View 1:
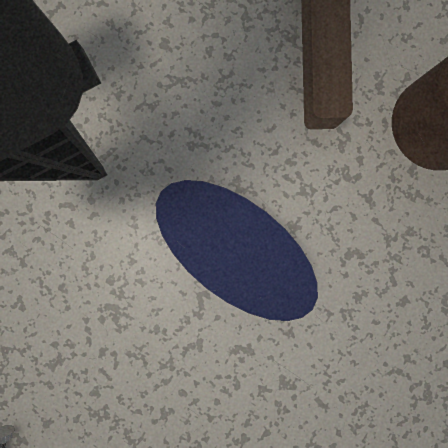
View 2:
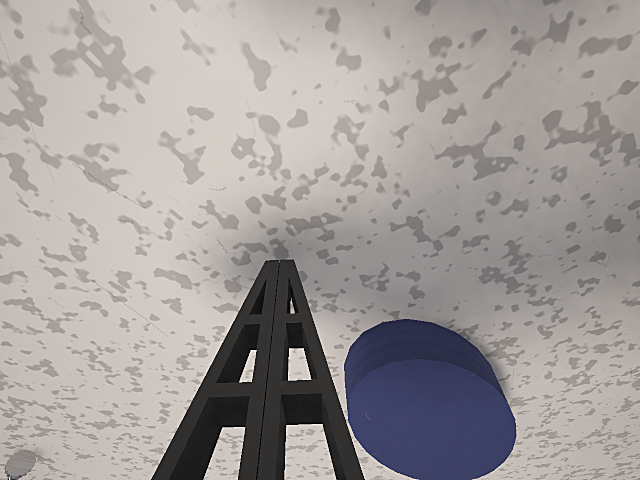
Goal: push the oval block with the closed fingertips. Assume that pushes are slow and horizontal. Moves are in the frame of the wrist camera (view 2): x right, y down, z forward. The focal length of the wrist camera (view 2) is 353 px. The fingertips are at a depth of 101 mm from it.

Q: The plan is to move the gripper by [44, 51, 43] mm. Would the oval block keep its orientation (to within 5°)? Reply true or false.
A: true

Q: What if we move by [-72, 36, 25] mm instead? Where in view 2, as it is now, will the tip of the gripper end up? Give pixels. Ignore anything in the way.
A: [87, 363]

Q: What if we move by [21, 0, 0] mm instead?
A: [354, 268]
